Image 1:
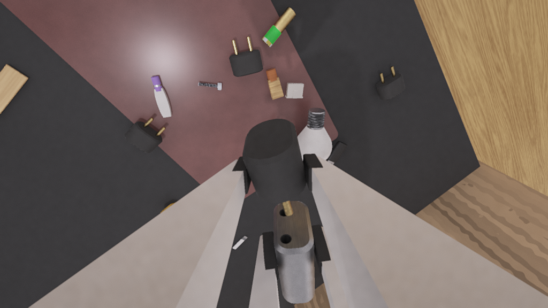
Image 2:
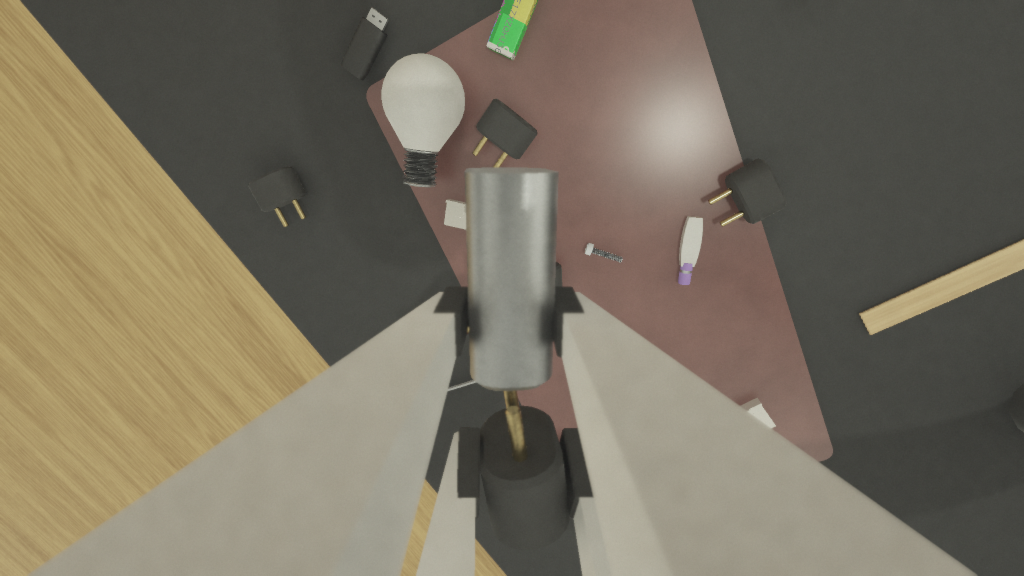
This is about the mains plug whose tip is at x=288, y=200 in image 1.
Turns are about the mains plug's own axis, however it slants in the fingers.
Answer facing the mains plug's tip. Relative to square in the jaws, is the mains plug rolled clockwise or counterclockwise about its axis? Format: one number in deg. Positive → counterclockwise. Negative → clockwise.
0.1
